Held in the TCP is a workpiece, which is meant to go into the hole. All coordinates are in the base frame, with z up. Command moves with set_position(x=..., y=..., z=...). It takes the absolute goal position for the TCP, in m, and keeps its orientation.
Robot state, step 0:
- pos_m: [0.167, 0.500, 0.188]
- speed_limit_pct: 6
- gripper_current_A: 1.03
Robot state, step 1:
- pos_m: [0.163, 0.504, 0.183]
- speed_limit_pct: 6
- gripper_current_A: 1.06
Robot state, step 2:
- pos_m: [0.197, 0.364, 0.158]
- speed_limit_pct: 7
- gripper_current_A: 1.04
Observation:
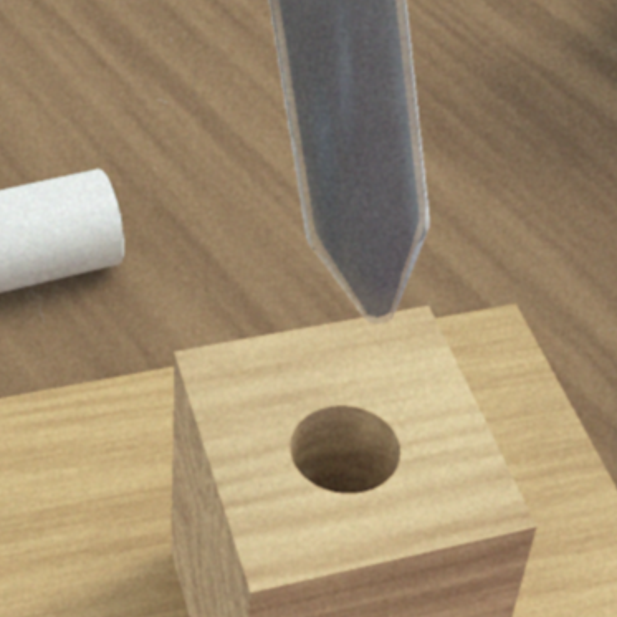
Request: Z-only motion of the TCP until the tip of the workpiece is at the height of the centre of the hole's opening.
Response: set_position(x=0.197, y=0.364, z=0.126)

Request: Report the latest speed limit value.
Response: 7%

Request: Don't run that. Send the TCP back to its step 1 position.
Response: set_position(x=0.163, y=0.504, z=0.183)

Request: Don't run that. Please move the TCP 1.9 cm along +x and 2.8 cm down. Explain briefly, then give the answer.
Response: Now at [0.197, 0.364, 0.158]
Move by [0.019, 0.000, -0.028]
x: 0.197 + 0.019 = 0.216
y: 0.364 + 0.000 = 0.364
z: 0.158 - 0.028 = 0.130
So: set_position(x=0.216, y=0.364, z=0.130)
